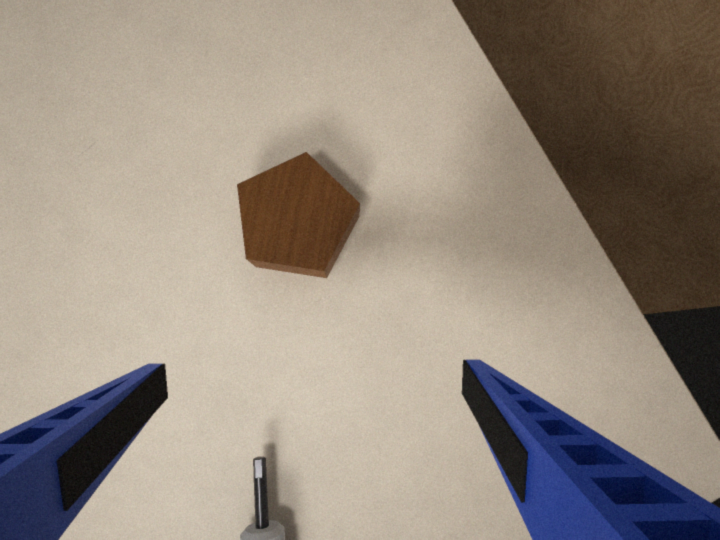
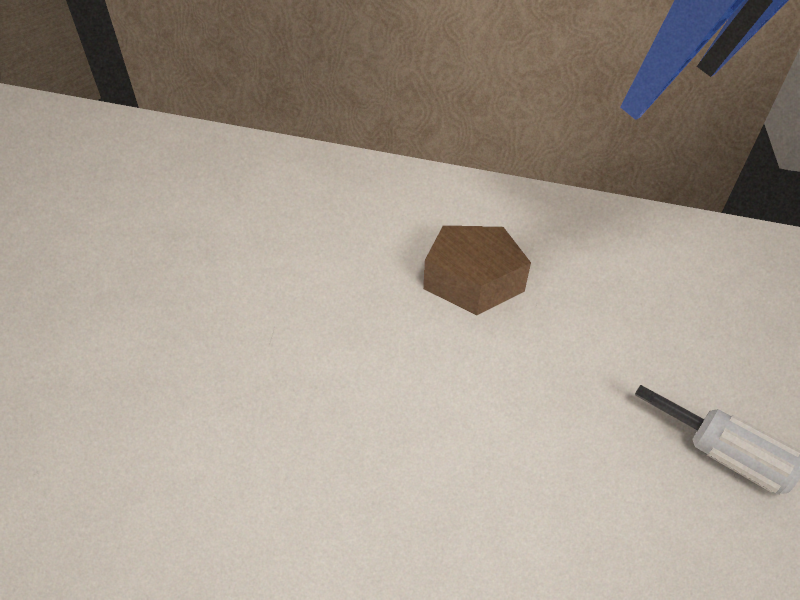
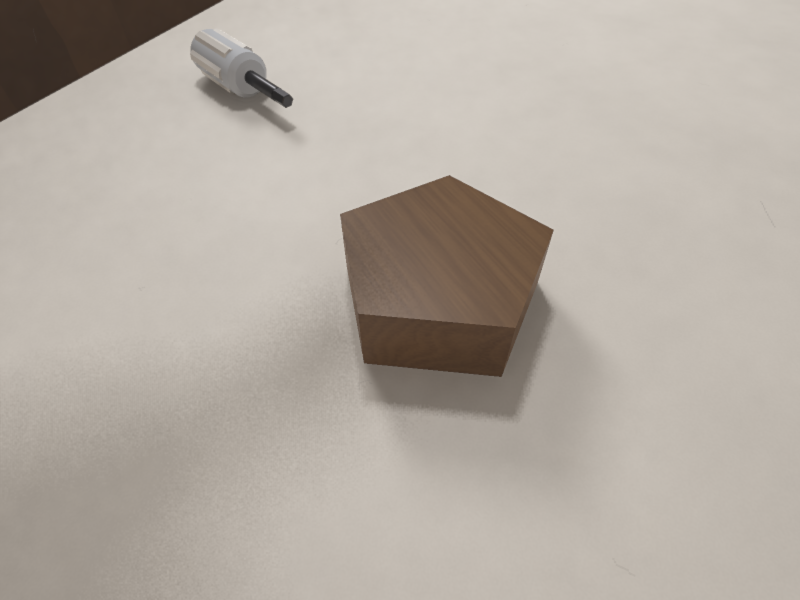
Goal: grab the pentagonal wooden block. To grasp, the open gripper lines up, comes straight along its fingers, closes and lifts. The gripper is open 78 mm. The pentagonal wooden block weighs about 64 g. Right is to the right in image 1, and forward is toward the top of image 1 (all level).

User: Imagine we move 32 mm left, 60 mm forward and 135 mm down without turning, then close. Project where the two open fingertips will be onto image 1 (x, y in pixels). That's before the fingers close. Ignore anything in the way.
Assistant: (216, 258) and (348, 257)

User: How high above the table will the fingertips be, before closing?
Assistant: 29 mm

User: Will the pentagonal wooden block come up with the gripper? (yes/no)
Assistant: no

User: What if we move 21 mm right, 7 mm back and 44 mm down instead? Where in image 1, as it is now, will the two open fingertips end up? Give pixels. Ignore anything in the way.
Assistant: (276, 389) and (490, 387)

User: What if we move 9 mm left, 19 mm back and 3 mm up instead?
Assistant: (118, 460) and (432, 454)
